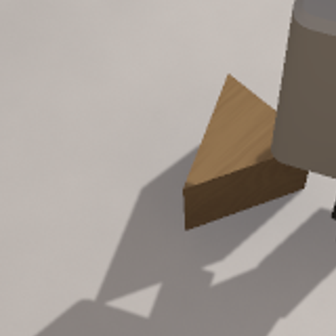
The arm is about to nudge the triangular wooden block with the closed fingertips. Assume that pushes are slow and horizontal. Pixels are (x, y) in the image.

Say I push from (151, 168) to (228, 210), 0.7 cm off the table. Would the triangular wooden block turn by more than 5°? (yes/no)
yes
